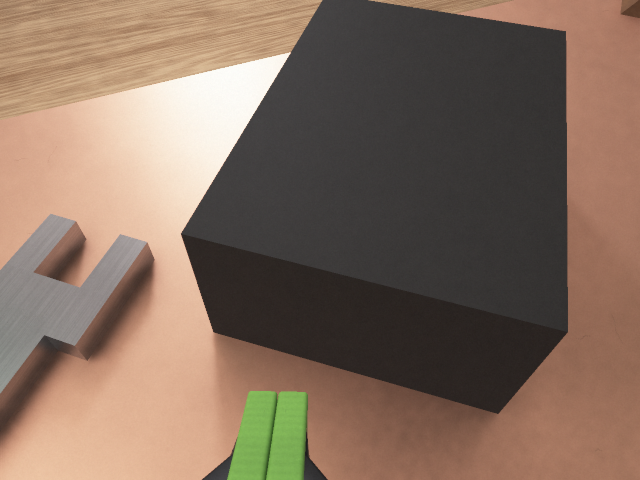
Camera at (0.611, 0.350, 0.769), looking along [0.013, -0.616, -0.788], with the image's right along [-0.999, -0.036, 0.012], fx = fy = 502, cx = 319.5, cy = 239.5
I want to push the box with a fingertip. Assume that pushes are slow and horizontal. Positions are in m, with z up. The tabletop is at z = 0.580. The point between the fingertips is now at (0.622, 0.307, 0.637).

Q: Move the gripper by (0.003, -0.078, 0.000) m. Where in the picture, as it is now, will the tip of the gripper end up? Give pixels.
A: (289, 200)

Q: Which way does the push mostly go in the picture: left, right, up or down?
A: up

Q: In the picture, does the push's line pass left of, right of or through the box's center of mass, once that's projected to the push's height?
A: Left of it

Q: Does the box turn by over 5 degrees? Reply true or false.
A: true

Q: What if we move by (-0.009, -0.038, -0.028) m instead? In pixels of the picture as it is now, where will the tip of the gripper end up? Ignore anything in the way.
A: (318, 338)

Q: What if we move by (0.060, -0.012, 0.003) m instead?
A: (61, 362)
